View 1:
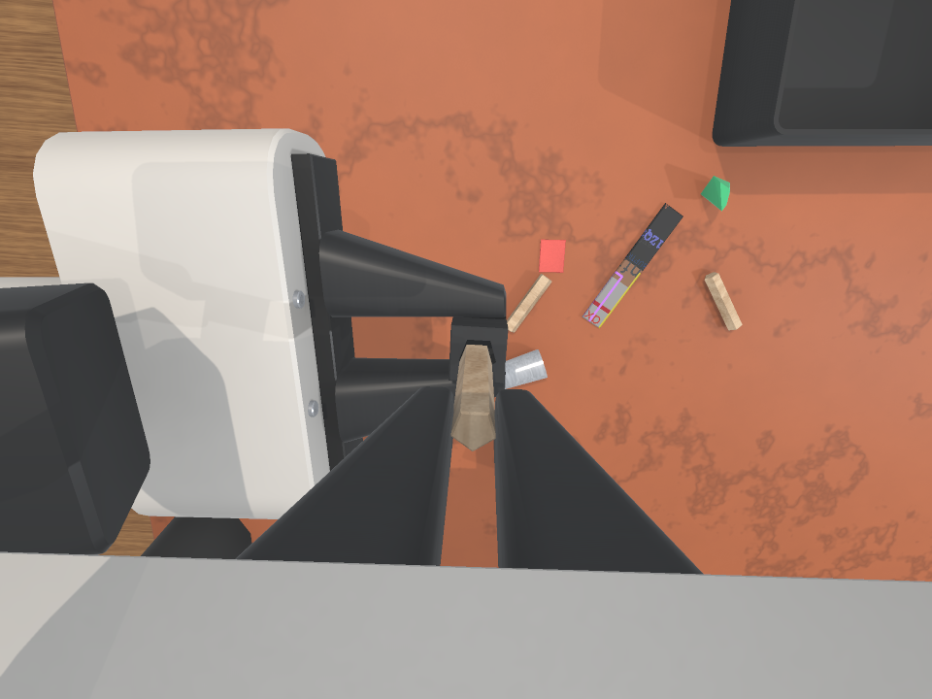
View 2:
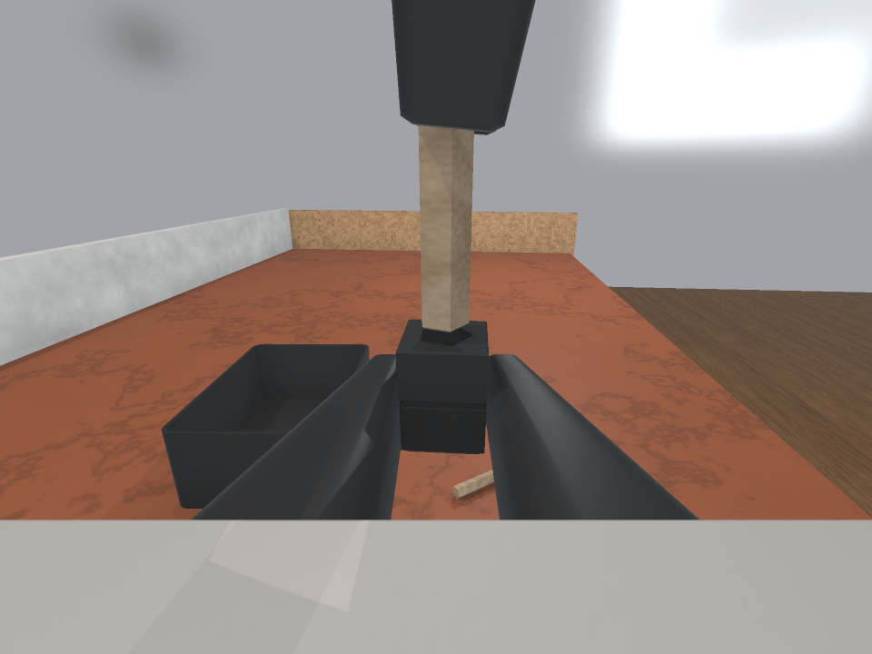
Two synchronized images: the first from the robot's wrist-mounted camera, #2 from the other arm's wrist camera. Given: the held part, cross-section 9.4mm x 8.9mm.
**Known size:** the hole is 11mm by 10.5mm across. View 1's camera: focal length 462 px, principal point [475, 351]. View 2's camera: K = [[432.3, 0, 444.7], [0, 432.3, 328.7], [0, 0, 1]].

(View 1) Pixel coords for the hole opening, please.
[477, 355]

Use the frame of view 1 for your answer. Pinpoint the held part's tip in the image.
[476, 357]

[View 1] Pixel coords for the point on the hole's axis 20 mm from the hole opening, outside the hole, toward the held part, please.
[477, 381]

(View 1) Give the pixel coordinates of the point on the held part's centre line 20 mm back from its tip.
[475, 384]

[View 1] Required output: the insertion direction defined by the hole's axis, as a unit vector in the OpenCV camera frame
[0.01, -0.32, 0.95]

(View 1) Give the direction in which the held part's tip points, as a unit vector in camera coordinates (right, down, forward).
[0.01, -0.32, 0.95]

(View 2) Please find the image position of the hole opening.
[445, 334]

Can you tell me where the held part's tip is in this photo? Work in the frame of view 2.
[444, 324]

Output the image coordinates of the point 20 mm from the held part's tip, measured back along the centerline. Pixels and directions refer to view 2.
[444, 220]

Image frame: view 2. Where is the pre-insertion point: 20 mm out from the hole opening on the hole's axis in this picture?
[445, 234]

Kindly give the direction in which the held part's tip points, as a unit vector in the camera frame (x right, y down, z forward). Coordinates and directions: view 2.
[0.00, 0.92, 0.38]

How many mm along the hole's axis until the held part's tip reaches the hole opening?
2.5 mm

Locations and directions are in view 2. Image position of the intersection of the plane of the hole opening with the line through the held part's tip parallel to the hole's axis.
[444, 335]

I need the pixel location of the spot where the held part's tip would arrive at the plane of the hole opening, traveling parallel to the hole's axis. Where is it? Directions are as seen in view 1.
[476, 354]

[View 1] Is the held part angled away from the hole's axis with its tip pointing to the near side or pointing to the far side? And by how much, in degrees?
0.0°

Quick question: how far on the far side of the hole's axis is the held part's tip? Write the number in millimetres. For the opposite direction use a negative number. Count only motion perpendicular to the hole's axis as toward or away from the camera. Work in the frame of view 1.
-0.2
